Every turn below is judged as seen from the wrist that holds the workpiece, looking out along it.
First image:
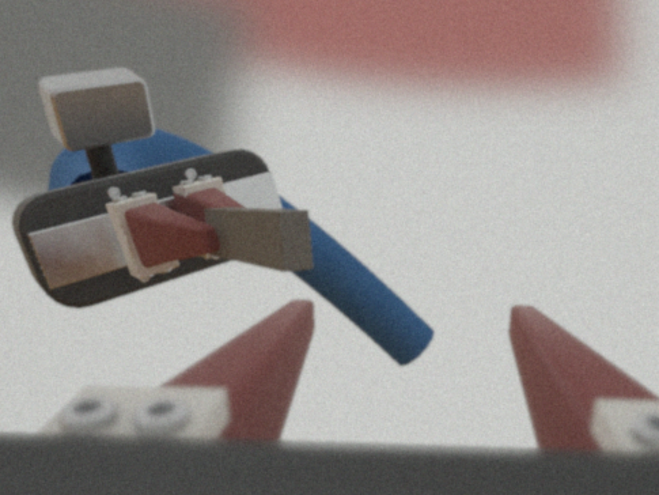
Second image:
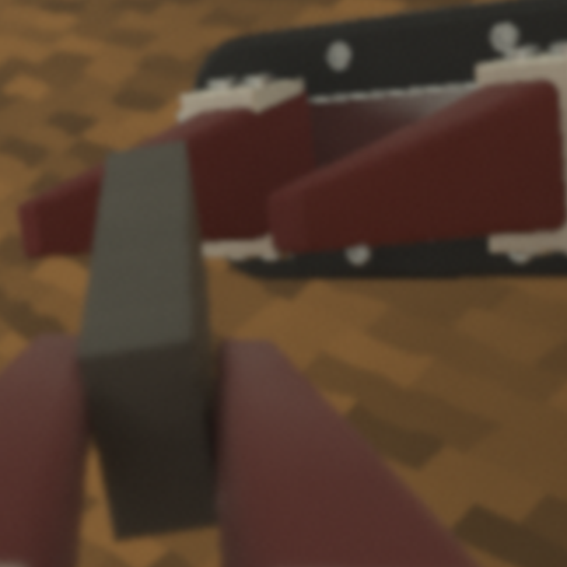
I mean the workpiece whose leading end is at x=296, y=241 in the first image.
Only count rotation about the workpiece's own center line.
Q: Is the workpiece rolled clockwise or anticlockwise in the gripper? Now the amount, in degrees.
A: 11 deg anticlockwise
